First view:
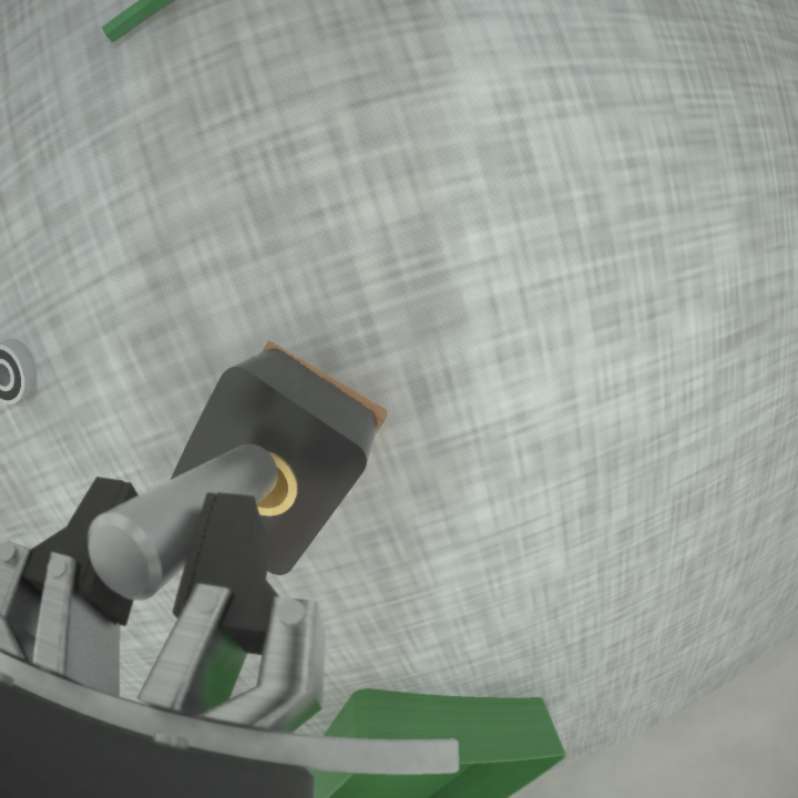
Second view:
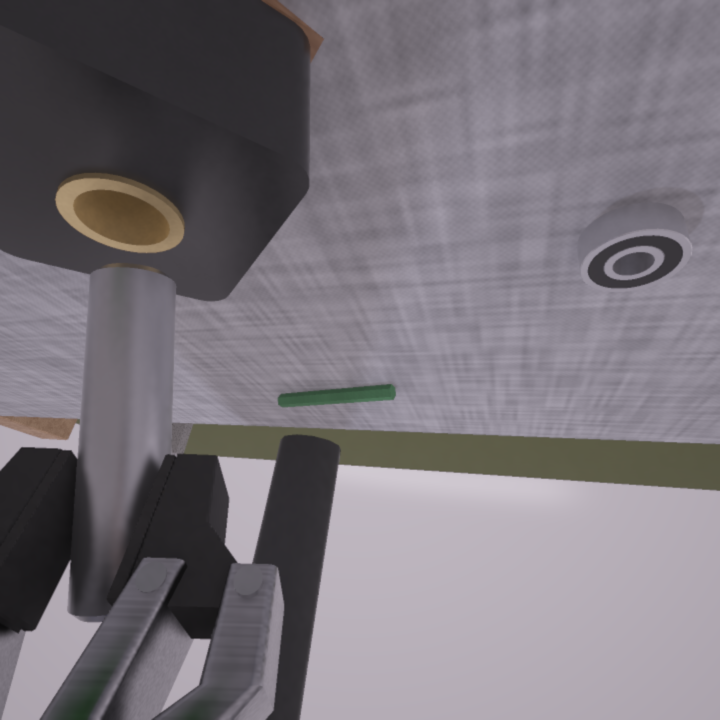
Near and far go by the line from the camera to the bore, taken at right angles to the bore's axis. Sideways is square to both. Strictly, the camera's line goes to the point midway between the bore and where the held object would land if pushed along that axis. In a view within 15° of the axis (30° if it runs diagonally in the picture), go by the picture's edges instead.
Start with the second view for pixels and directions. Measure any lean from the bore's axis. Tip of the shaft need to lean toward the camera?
No
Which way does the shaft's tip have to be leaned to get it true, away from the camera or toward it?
Away
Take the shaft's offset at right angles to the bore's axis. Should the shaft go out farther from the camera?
No
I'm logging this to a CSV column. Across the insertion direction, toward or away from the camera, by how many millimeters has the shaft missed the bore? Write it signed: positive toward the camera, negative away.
-8.2
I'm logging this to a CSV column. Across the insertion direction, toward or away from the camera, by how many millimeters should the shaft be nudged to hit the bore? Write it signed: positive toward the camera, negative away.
8.2
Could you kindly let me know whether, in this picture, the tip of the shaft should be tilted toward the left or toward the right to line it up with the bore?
The tip should be tilted toward the right.
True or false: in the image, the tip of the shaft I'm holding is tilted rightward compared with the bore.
False
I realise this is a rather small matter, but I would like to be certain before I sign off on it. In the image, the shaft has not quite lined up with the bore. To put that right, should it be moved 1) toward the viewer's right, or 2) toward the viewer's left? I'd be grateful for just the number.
2
